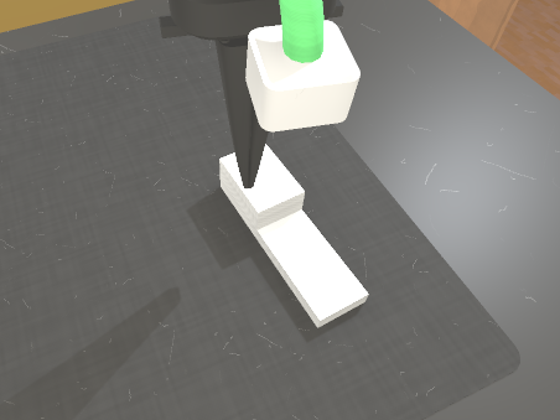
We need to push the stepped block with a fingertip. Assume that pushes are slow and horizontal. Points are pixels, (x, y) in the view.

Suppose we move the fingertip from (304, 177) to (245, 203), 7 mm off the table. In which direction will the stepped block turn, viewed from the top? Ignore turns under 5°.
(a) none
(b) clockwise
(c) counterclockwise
c

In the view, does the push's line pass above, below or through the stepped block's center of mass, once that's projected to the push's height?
Above it

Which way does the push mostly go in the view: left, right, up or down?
left
